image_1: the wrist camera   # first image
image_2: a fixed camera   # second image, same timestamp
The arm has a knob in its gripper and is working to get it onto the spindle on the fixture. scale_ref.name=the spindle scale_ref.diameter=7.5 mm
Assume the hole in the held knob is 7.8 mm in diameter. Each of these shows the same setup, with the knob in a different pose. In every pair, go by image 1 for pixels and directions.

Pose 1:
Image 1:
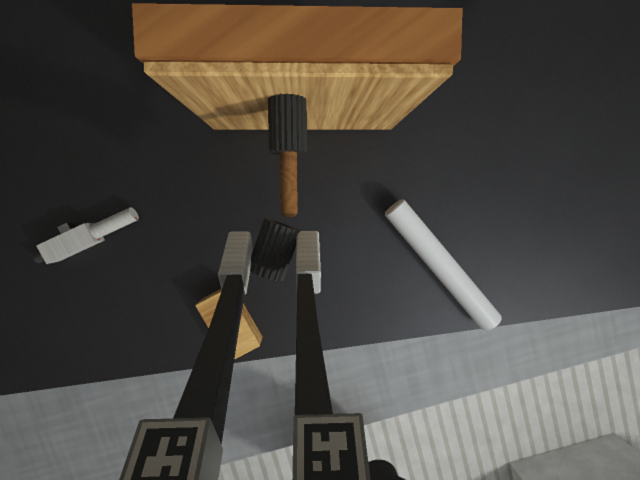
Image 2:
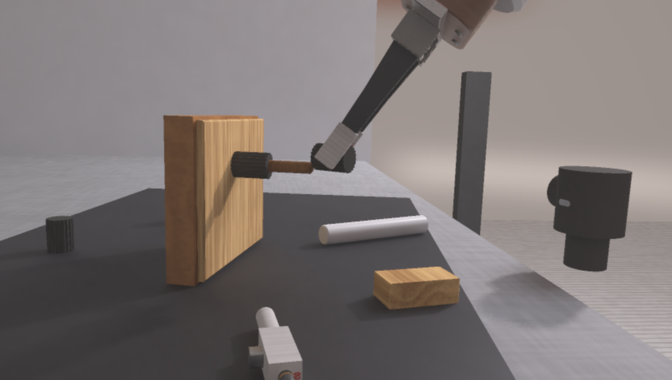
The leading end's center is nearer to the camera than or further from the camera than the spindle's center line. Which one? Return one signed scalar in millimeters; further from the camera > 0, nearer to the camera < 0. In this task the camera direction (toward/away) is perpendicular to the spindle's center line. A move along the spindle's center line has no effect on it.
-7.3
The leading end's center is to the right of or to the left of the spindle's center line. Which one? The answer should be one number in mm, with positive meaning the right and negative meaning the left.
-2.6
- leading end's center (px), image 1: [283, 224]

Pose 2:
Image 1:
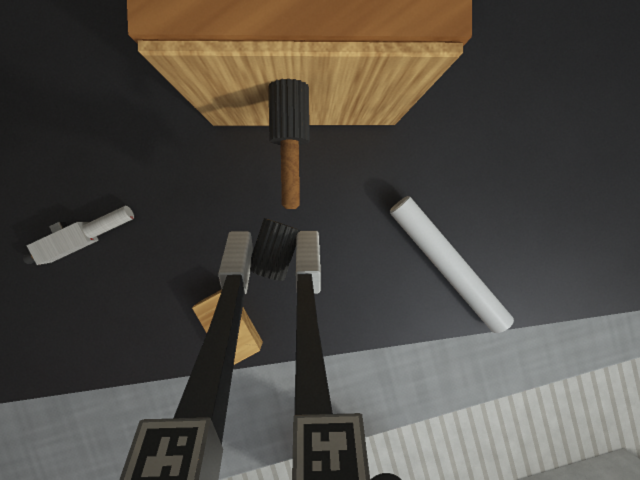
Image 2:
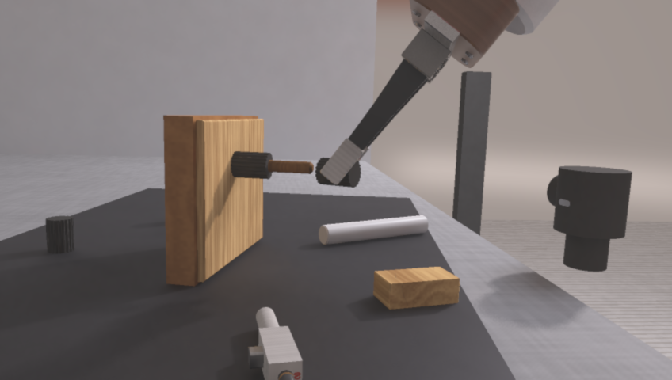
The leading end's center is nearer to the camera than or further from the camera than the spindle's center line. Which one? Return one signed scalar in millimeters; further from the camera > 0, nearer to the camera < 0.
1.3
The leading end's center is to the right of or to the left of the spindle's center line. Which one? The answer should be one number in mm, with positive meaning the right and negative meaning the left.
-3.5
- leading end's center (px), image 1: [282, 224]

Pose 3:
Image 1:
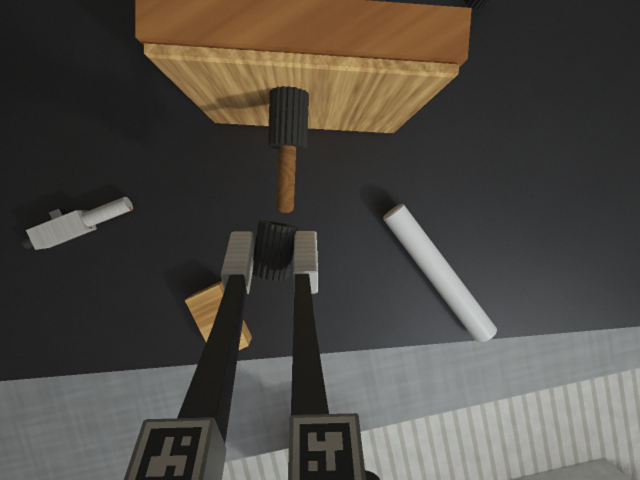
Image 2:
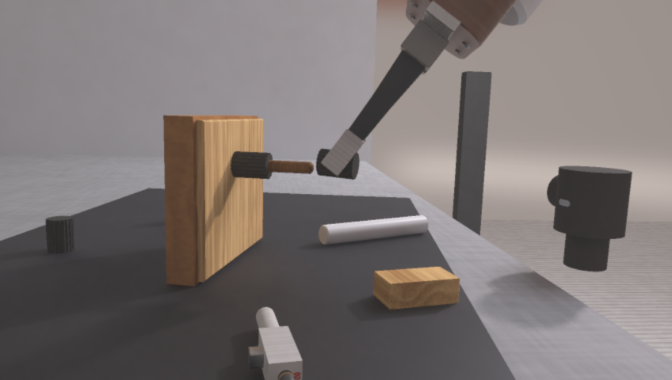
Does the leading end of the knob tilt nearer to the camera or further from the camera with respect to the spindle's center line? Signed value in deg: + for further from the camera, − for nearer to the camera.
-3.7
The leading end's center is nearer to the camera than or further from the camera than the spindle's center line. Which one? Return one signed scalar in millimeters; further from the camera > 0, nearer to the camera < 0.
-4.0
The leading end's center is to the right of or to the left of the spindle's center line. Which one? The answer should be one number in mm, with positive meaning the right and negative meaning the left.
-2.4
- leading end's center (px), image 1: [278, 223]

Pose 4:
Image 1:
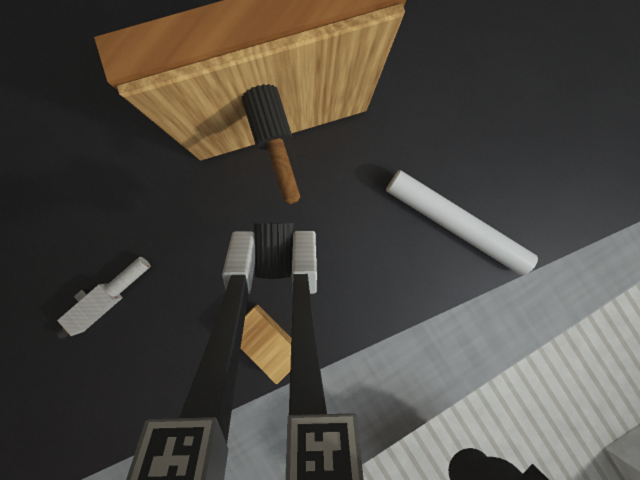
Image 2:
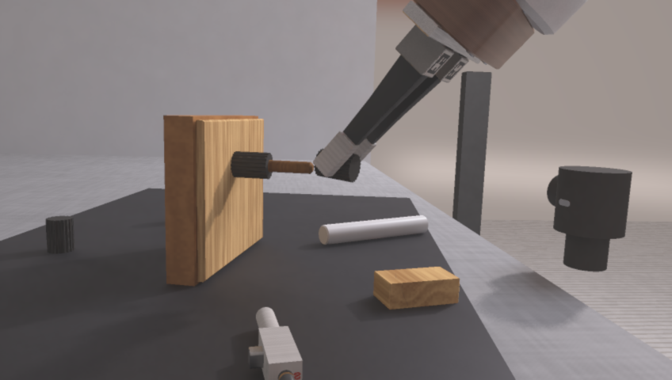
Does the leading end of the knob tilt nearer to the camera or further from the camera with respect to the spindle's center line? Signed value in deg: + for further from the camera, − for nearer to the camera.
-6.1
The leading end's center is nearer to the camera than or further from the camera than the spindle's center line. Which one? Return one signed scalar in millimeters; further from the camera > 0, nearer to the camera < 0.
-4.3
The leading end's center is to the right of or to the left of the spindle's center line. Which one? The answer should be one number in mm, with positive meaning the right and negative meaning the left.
-10.5
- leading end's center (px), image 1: [274, 223]

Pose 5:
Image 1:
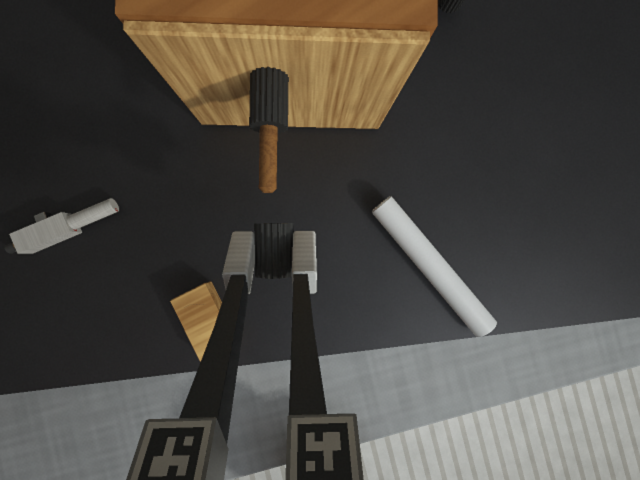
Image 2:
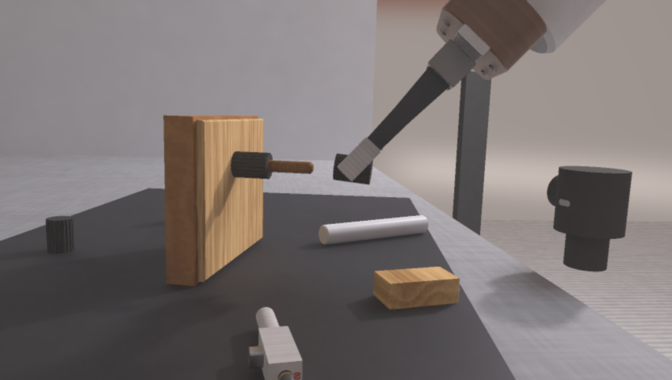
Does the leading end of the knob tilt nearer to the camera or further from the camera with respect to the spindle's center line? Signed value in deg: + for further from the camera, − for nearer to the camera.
-4.9
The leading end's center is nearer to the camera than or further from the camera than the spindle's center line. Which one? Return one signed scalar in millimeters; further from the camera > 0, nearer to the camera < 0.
-1.5
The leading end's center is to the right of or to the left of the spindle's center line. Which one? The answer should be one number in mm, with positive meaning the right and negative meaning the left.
2.9
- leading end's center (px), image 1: [274, 223]
